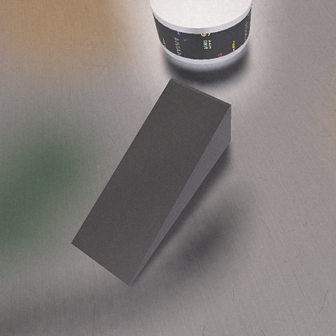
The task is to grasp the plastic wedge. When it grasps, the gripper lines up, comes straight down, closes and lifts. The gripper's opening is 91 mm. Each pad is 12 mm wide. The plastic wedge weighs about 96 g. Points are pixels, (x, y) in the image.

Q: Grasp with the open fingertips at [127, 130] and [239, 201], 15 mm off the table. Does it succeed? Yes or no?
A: Yes
